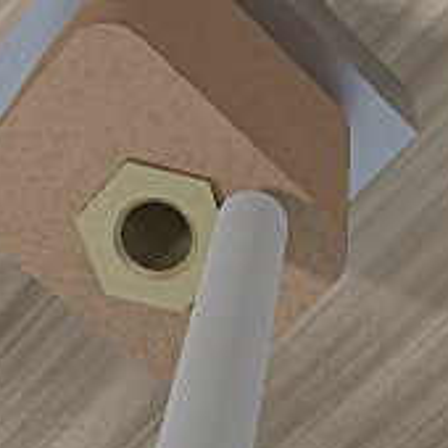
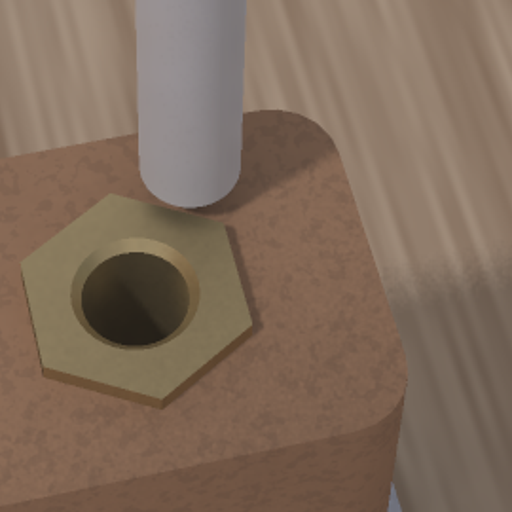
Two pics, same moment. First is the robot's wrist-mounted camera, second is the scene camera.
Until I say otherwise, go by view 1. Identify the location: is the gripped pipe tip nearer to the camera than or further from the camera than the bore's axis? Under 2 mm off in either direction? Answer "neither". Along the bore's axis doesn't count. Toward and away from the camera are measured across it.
nearer
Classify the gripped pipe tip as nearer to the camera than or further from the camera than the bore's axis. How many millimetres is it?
5.8 mm nearer
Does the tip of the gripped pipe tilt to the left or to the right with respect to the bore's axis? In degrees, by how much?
1° right
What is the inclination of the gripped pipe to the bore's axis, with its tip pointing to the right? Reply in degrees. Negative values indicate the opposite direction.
+1
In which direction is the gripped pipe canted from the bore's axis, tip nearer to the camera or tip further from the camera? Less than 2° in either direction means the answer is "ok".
ok
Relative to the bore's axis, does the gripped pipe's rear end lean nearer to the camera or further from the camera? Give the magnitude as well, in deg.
1° further
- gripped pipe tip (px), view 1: (252, 225)
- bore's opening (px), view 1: (155, 239)
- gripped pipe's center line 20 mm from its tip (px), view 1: (237, 295)
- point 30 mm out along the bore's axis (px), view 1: (120, 350)
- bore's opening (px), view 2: (135, 293)
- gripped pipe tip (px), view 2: (190, 164)
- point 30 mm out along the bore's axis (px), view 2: (131, 72)
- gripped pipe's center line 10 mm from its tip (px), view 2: (190, 95)
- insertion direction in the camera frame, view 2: [-0.01, 0.65, 0.76]
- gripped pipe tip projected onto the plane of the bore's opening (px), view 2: (189, 174)
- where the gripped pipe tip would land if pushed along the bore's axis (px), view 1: (253, 220)
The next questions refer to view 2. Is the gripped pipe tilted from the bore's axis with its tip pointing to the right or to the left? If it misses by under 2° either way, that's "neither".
neither
